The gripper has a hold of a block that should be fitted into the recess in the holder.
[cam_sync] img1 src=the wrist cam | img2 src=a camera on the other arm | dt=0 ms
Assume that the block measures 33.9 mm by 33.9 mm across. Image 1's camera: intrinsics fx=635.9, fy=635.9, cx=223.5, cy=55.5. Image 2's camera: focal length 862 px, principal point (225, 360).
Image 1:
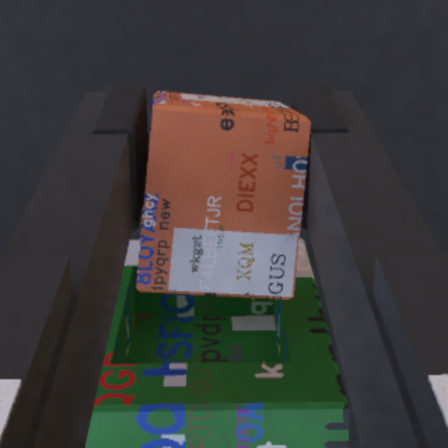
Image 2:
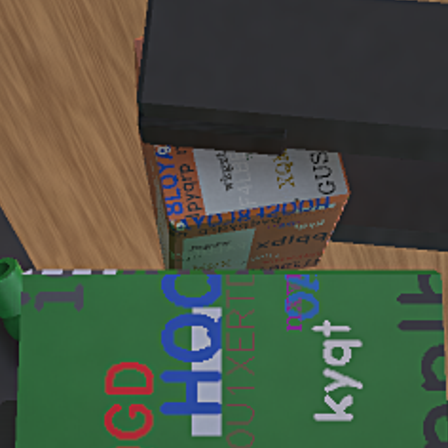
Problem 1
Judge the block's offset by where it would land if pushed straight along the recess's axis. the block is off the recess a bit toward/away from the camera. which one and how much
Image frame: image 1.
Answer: toward, 3.2 mm
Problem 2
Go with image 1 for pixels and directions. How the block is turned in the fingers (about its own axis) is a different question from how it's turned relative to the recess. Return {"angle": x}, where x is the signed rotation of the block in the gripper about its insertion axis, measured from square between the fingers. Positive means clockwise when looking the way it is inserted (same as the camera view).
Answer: {"angle": -5}
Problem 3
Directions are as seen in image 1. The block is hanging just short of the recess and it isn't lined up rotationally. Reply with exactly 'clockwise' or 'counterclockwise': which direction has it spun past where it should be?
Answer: counterclockwise
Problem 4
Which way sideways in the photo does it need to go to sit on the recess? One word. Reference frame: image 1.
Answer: left
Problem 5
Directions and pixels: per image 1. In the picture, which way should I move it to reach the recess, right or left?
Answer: left
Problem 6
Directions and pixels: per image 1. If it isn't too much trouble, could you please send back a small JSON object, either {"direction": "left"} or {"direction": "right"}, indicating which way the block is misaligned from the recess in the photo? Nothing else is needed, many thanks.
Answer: {"direction": "right"}
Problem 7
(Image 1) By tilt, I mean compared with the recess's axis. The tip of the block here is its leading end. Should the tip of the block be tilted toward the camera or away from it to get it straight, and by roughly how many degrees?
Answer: Away from the camera, 11°
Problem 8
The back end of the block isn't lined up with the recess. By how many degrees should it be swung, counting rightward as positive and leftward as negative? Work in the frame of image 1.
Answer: -6°
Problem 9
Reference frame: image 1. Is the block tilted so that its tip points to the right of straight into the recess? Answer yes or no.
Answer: no
